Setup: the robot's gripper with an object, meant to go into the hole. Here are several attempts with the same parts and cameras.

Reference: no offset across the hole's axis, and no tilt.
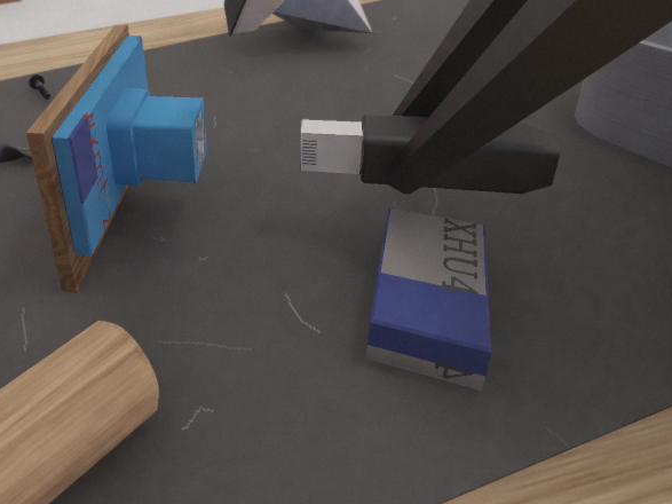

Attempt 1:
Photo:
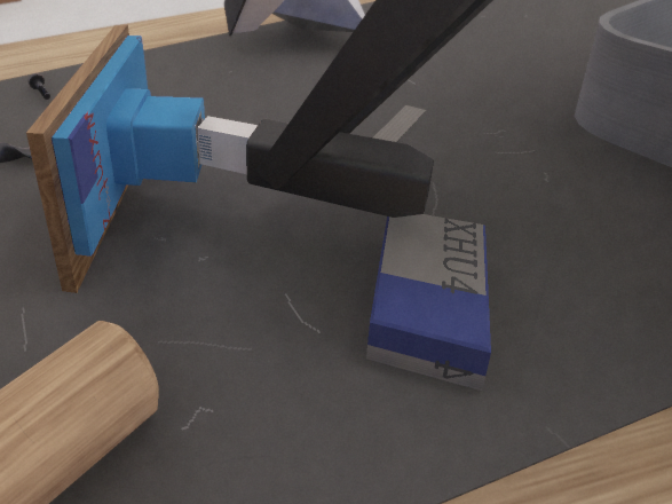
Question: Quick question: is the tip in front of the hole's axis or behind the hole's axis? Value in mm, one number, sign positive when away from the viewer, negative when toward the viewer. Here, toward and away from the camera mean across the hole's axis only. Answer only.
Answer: 0.0

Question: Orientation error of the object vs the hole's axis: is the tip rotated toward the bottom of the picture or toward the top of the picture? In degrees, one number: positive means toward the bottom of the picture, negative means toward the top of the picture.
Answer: -8

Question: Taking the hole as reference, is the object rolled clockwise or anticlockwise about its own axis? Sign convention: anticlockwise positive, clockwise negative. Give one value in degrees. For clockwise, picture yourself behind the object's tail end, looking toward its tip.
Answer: 0

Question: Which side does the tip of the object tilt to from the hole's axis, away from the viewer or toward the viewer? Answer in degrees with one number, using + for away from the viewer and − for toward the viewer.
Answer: +12

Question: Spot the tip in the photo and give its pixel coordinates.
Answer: [203, 139]

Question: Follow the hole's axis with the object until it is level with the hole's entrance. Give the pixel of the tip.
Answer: [199, 139]

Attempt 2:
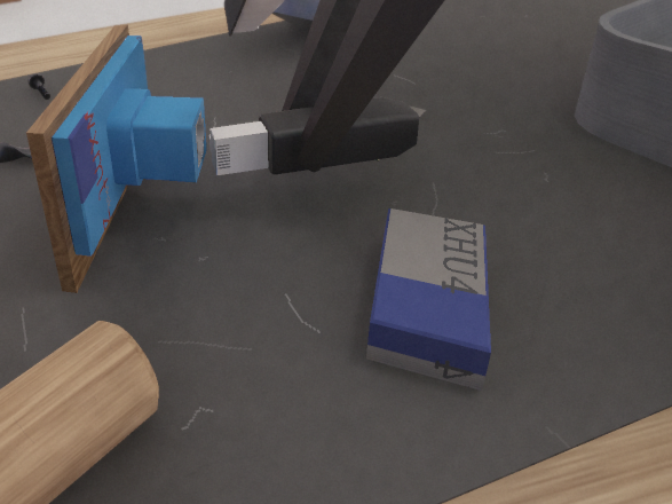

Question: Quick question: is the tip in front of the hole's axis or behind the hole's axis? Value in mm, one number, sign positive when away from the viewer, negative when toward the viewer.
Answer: +4.6

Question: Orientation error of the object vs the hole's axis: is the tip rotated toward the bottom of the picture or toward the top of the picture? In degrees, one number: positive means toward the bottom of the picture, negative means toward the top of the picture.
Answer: +11

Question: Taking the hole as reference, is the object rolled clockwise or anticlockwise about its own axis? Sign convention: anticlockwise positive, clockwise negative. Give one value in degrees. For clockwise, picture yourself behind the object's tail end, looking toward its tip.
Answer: -2

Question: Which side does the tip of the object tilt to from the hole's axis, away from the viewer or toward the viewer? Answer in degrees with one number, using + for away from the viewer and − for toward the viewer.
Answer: -18

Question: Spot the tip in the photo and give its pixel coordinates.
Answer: [213, 152]

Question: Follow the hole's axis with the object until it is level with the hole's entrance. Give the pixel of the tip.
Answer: [202, 151]

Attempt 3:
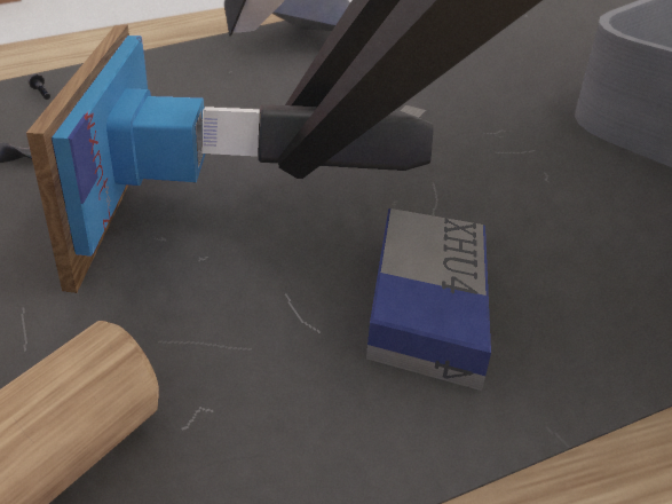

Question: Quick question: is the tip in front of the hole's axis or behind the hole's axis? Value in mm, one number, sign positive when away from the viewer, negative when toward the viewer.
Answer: -3.0

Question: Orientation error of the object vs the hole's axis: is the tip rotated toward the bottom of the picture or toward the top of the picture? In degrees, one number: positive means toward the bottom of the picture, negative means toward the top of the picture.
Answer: 0

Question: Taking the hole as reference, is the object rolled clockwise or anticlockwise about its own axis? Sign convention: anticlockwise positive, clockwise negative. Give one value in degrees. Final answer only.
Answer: -22

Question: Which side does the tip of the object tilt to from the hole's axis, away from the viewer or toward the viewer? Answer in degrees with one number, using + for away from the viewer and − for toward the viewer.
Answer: -7

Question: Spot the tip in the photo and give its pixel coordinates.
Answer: [202, 129]

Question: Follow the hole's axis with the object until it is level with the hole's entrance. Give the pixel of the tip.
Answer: [198, 129]

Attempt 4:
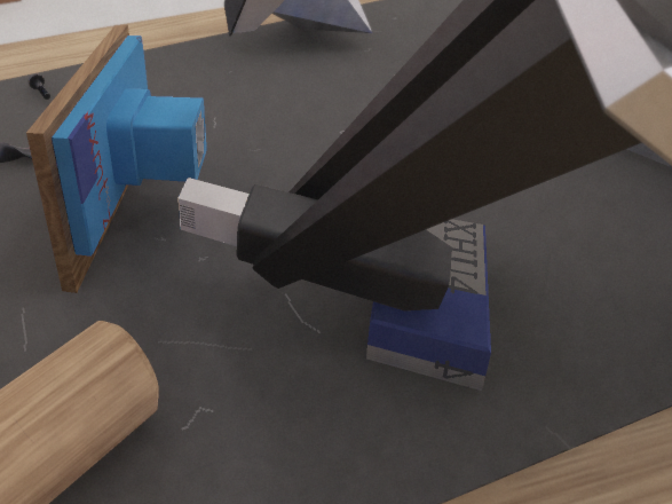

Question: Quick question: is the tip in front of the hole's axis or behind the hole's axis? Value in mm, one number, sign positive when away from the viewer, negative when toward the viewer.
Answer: -21.6

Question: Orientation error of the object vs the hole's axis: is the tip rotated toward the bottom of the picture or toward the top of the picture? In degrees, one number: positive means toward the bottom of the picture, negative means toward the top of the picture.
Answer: -10

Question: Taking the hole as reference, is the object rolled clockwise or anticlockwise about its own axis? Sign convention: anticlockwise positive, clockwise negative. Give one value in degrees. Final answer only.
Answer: +12

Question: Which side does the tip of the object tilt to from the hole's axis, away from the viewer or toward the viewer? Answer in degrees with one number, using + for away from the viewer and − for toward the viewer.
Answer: +4

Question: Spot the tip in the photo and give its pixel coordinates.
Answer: [183, 203]

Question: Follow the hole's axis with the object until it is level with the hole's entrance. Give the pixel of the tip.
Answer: [179, 203]

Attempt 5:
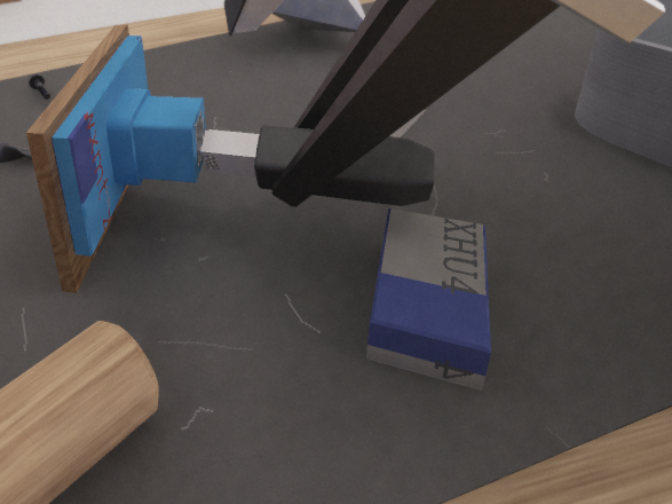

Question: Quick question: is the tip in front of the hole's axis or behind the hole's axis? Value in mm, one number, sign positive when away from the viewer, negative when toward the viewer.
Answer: +2.0

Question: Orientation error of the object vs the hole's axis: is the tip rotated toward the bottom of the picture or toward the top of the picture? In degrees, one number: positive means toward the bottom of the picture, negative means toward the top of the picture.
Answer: -3

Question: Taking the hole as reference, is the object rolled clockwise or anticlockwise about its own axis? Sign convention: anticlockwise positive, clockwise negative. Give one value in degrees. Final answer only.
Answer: +29

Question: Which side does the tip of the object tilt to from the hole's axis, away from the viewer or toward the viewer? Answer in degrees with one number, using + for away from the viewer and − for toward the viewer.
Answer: +4

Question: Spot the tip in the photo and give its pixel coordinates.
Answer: [205, 150]

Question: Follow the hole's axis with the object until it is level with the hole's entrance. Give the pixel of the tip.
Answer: [200, 150]

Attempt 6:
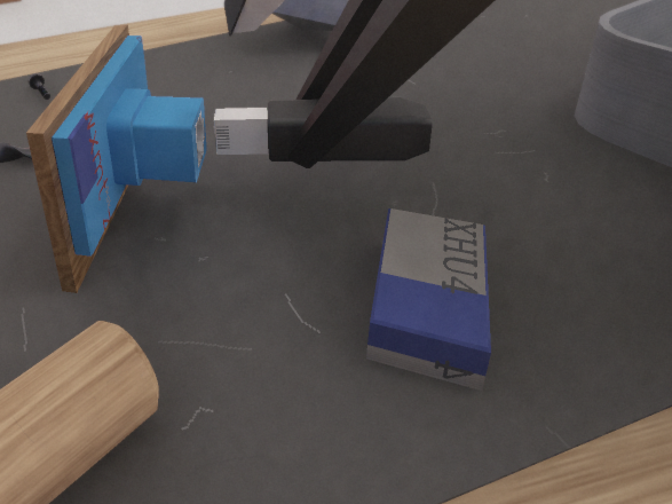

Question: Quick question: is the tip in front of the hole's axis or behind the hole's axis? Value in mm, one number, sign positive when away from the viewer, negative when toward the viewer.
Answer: +10.3

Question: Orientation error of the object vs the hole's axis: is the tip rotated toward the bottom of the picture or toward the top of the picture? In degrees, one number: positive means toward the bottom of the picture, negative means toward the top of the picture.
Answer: +4

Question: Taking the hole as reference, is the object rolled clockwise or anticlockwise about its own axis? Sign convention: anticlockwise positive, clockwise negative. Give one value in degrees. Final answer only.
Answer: 0

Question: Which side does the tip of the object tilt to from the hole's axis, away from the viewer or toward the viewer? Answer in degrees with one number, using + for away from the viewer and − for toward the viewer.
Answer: -4

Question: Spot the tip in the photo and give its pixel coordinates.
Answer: [216, 131]

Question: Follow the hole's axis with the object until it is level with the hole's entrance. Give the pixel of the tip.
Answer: [206, 131]

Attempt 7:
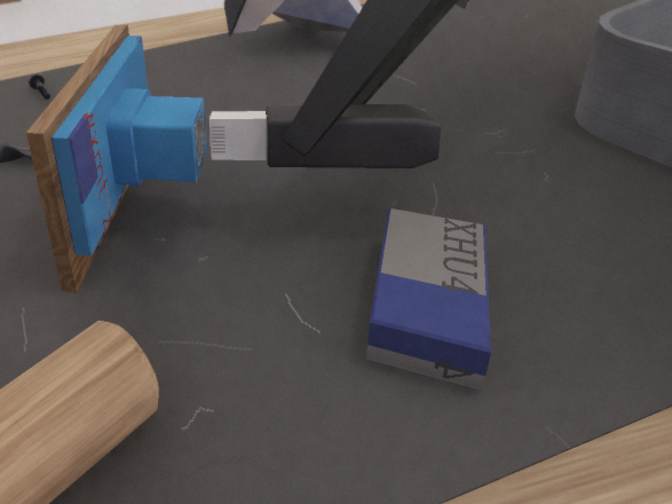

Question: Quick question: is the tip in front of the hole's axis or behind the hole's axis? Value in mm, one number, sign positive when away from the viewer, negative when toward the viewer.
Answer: -1.1

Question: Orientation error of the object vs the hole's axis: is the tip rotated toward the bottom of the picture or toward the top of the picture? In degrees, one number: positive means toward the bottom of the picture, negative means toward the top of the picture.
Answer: +3

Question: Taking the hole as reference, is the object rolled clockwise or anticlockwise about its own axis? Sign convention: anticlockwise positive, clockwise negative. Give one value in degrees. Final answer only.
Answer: -12

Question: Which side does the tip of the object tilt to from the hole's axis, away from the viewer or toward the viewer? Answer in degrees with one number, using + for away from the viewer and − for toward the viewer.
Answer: -6

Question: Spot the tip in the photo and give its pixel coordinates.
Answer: [210, 135]

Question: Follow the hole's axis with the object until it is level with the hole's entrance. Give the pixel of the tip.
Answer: [199, 134]
